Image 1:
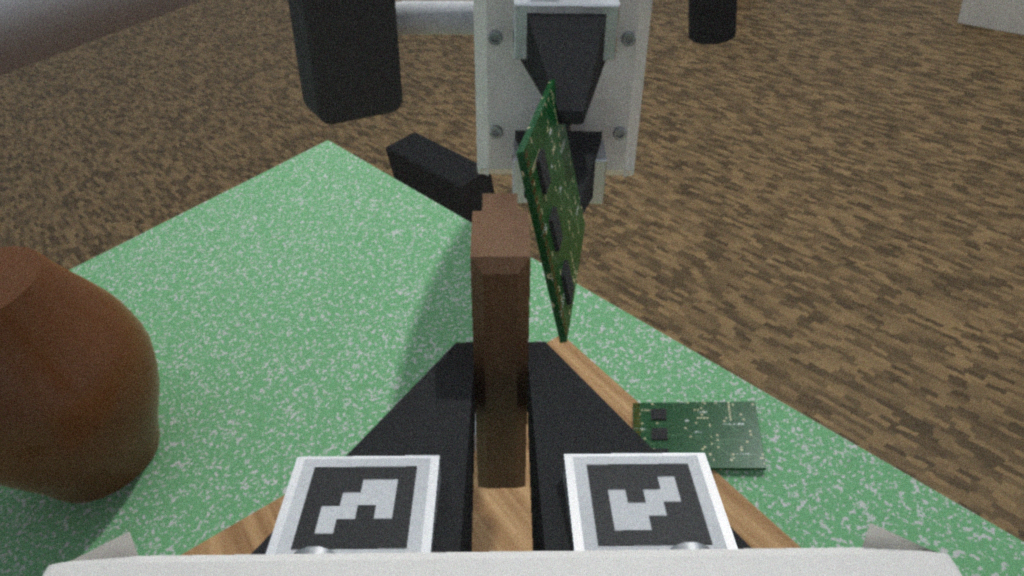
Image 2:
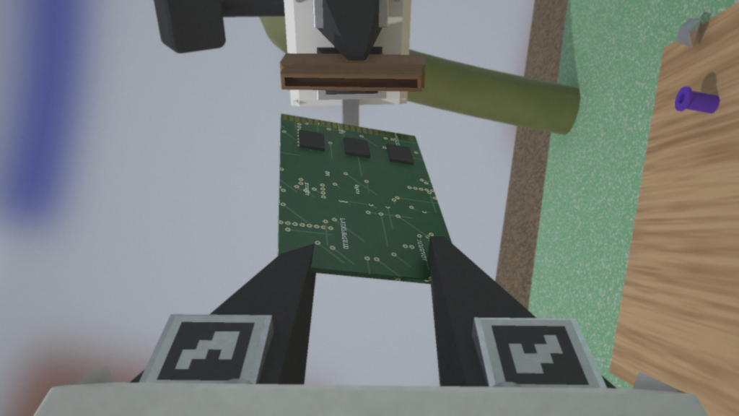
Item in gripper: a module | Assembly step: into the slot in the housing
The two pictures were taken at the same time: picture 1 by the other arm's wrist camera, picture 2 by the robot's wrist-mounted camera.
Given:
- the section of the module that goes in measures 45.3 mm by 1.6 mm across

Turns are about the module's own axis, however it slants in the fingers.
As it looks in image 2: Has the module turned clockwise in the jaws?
yes
